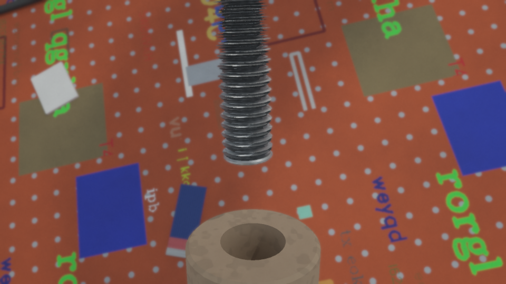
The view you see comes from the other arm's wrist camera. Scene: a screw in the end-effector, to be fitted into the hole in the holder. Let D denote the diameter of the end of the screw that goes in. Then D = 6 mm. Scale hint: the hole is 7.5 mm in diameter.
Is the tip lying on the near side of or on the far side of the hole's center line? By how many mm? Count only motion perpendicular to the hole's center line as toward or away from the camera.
far side, 4 mm

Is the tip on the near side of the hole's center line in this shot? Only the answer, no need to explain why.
no

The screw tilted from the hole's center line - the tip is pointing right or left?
right

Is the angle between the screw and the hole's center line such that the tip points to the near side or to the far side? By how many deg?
0°

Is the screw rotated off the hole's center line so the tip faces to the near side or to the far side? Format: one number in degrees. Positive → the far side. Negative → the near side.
0

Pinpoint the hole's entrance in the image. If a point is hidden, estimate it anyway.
x=253, y=240

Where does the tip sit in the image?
x=247, y=157

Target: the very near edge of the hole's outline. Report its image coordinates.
x=253, y=260

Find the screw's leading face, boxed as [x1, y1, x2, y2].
[223, 148, 272, 166]

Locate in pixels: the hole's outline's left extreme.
x=220, y=240

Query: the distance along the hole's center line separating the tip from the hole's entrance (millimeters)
9 mm

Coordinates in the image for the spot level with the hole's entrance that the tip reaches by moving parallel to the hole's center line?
x=248, y=220
